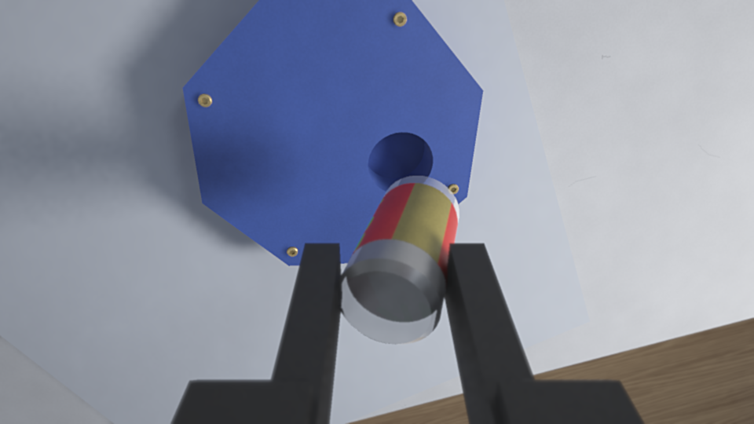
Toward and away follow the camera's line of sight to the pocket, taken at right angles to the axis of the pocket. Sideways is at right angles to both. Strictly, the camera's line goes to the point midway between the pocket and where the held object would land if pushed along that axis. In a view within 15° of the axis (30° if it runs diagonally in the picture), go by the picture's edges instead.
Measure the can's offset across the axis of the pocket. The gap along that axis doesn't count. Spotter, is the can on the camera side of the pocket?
No
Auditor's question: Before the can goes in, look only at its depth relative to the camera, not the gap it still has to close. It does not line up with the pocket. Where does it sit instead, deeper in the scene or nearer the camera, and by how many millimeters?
Deeper in the scene, 1 mm
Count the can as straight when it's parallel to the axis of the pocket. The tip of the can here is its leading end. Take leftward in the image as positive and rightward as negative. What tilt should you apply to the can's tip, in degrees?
20°
